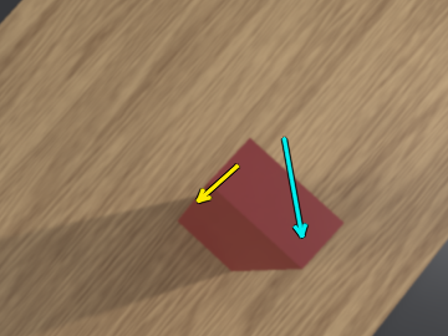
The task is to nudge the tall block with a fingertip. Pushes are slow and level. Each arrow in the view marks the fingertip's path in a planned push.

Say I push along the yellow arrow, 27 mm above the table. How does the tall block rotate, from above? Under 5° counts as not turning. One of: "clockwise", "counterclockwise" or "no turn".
counterclockwise
